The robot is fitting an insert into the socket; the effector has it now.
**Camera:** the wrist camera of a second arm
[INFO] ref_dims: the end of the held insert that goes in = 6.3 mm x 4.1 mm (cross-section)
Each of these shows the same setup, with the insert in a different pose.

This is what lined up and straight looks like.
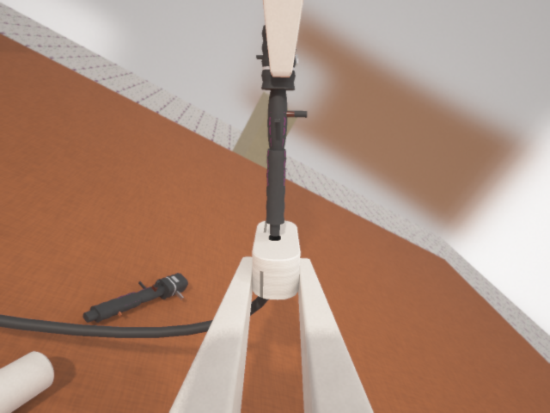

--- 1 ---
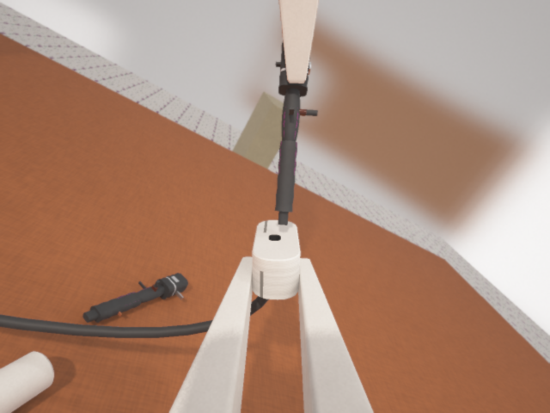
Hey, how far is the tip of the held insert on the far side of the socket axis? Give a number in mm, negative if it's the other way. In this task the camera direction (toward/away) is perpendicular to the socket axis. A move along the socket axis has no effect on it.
3.2

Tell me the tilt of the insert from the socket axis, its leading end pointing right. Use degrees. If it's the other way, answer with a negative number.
-3

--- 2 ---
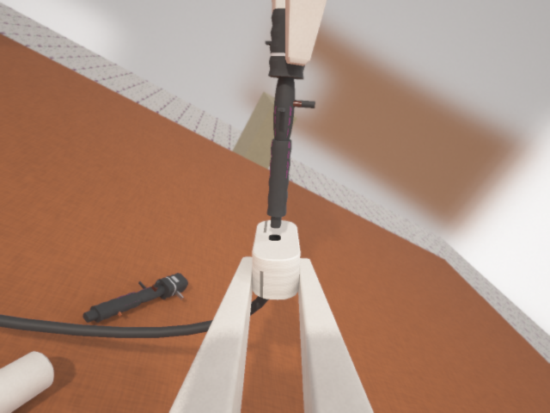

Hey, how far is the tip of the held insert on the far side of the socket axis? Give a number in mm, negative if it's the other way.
-1.4

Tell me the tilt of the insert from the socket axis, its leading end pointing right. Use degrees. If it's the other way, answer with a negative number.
-3

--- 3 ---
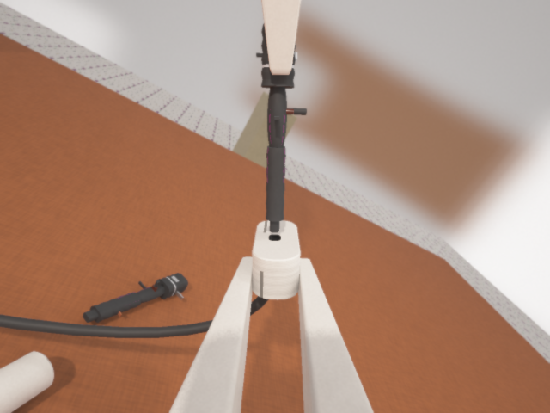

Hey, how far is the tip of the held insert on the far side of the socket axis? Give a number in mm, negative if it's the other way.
1.5

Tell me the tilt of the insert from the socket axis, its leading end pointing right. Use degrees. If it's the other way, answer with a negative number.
0

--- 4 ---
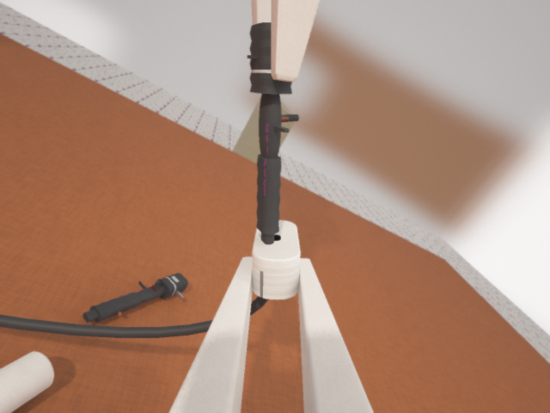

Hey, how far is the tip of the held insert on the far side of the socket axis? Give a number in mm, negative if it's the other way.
-5.0

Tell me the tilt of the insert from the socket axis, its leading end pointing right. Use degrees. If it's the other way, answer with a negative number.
0

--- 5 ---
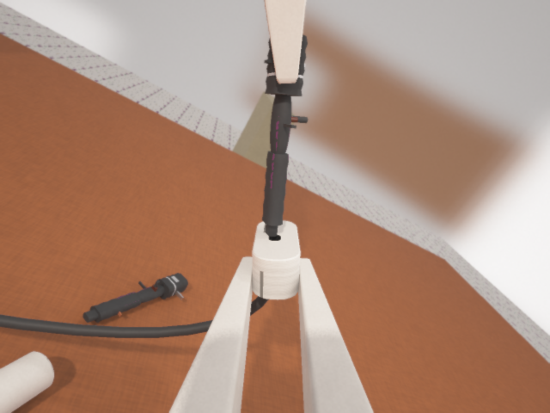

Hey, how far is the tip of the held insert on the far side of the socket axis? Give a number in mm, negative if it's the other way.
3.3

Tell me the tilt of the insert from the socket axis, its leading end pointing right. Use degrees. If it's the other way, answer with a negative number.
-4

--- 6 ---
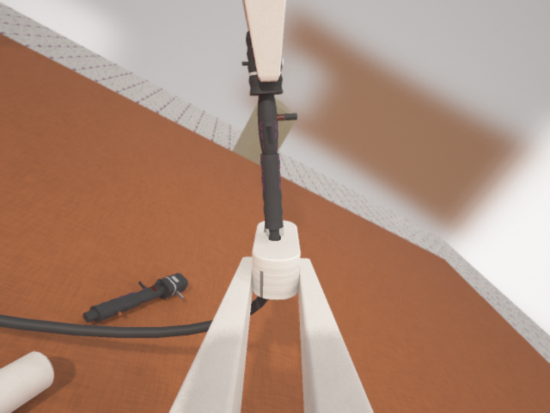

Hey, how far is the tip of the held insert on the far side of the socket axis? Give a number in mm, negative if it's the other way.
-1.4

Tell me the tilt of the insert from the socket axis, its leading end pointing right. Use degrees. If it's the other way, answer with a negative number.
4

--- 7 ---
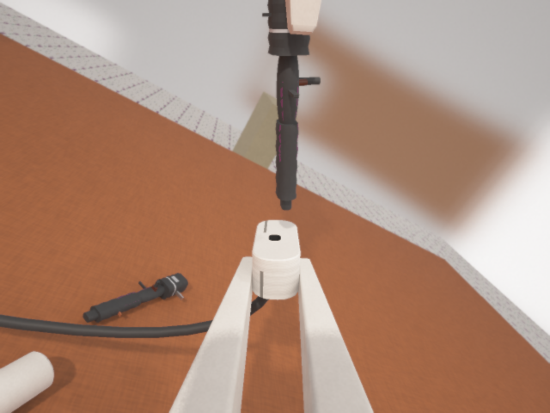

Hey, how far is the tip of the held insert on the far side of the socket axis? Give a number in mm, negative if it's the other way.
0.2

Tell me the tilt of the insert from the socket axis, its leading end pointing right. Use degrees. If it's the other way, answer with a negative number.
1
